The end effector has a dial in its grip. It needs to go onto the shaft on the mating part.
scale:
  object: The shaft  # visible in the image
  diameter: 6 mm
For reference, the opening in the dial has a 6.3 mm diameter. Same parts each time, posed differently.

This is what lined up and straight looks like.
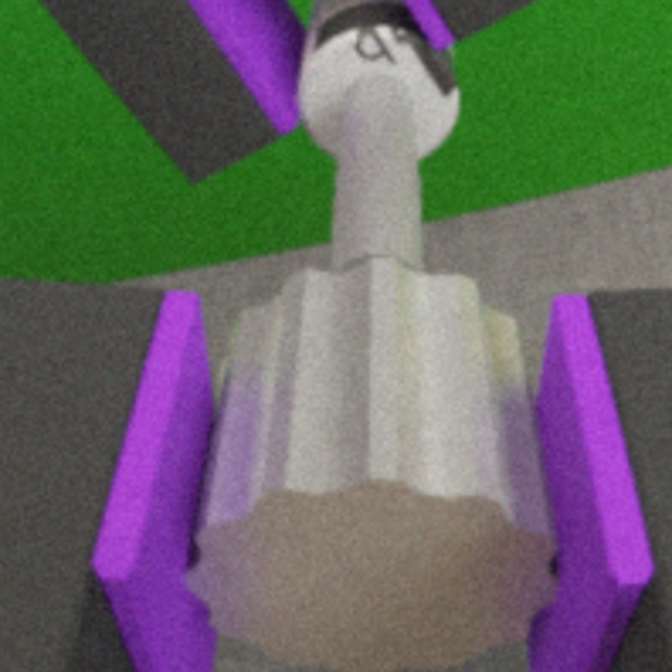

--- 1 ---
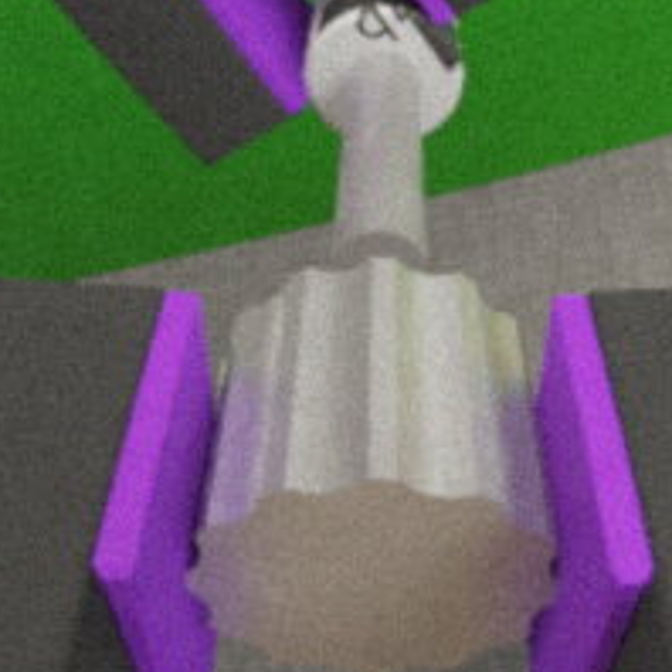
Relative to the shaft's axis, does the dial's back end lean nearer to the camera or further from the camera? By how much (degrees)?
nearer, 2°
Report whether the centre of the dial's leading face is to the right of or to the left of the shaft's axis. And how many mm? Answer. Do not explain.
0.0 mm
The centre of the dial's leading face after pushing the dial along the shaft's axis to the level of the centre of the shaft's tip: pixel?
(378, 267)

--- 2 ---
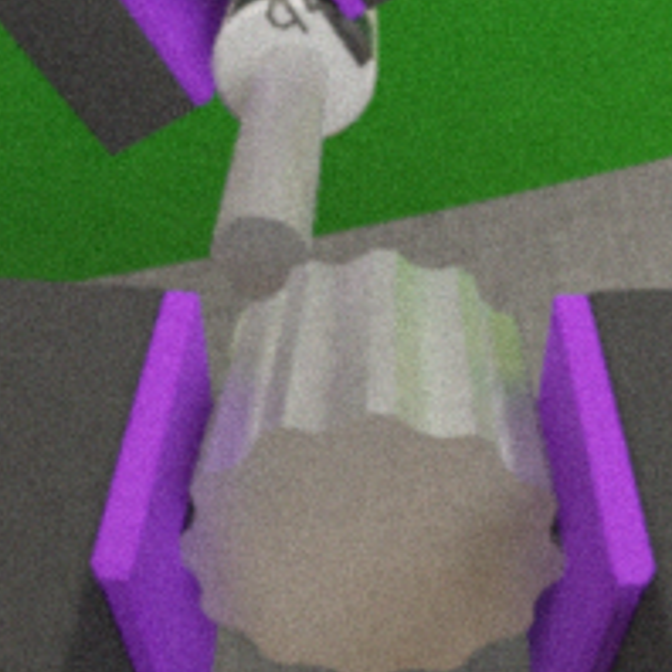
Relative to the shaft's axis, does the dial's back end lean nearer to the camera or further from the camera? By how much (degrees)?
nearer, 10°
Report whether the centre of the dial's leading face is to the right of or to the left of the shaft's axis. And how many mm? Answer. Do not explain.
right, 7.5 mm
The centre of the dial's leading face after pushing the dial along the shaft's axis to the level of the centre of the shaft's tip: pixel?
(377, 299)

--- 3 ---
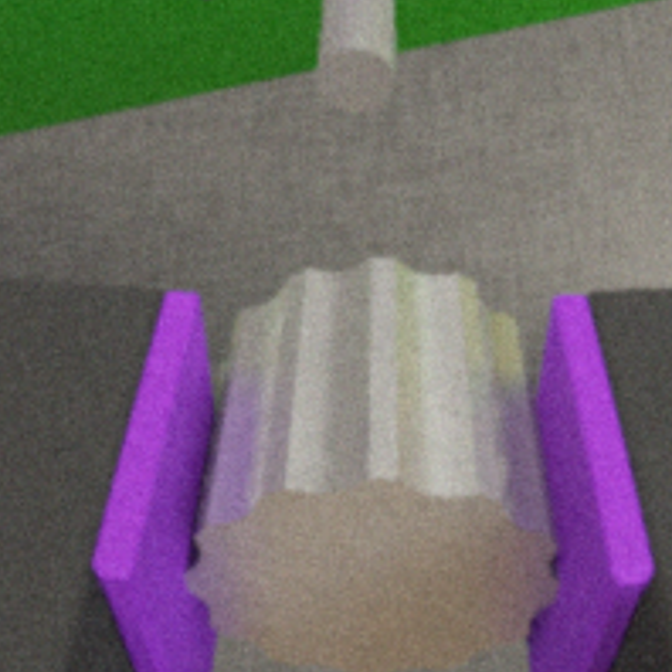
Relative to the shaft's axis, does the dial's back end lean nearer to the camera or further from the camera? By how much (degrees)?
nearer, 10°
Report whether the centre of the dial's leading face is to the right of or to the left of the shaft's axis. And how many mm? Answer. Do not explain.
right, 1.8 mm
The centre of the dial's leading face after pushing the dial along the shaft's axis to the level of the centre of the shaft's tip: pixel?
(379, 81)

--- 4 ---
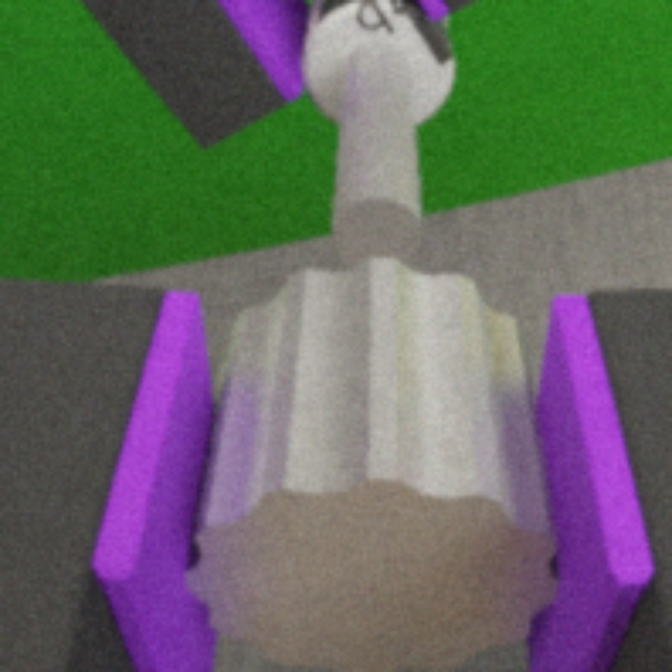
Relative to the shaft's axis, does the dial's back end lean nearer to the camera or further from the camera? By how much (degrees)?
0°
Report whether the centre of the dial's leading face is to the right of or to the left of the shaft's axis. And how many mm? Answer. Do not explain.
0.0 mm
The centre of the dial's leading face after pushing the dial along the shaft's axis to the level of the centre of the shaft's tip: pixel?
(377, 235)

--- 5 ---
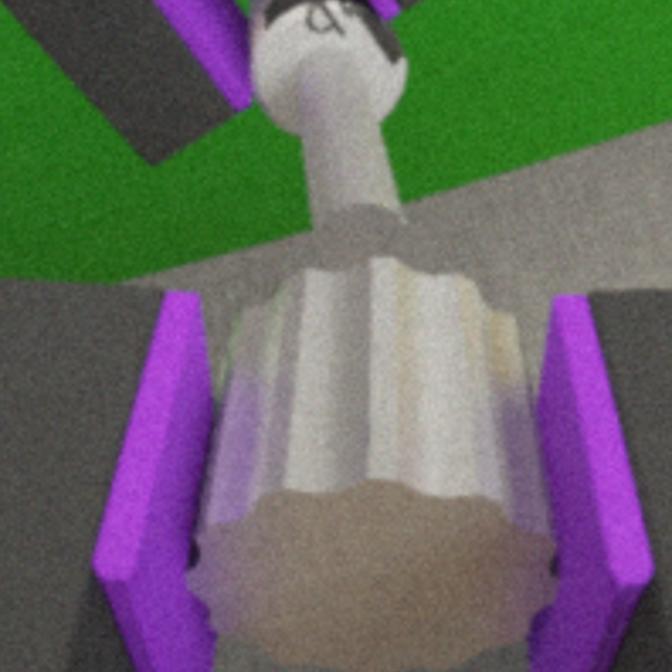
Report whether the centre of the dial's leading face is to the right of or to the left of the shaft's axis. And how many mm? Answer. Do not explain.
left, 0.7 mm
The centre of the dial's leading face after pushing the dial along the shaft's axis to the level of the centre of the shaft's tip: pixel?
(353, 256)

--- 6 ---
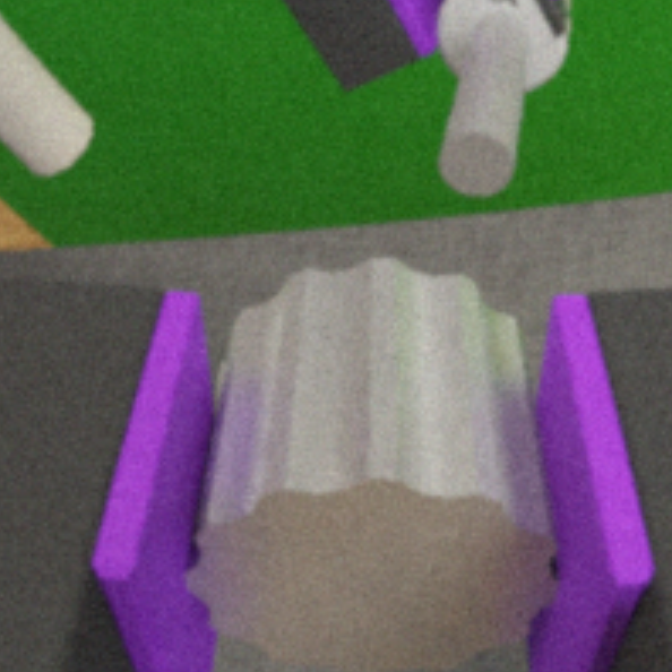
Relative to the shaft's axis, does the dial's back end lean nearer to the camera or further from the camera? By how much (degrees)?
nearer, 2°
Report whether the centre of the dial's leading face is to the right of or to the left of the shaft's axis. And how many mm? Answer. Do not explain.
left, 3.0 mm
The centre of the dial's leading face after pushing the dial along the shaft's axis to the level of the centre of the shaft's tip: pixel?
(445, 131)

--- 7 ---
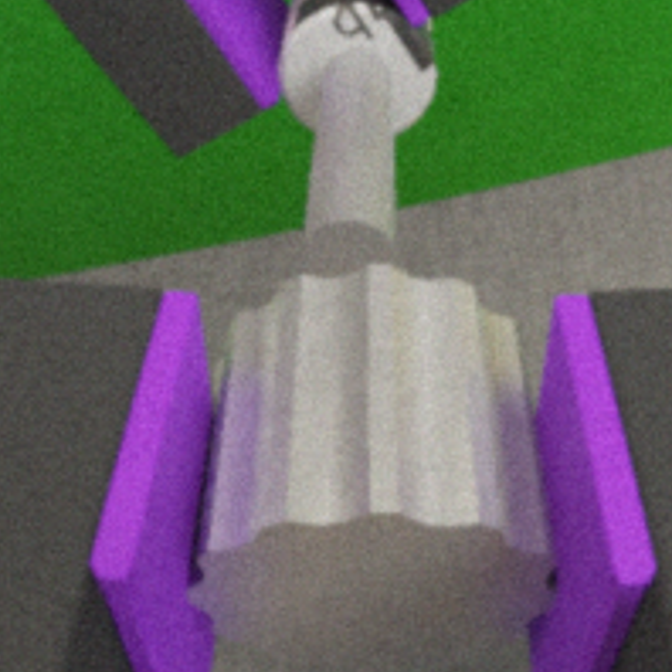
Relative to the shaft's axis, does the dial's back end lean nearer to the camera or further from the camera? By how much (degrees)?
further, 5°
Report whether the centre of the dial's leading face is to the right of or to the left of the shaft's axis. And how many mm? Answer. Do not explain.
right, 1.6 mm
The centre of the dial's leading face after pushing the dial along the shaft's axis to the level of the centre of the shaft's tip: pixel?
(373, 258)
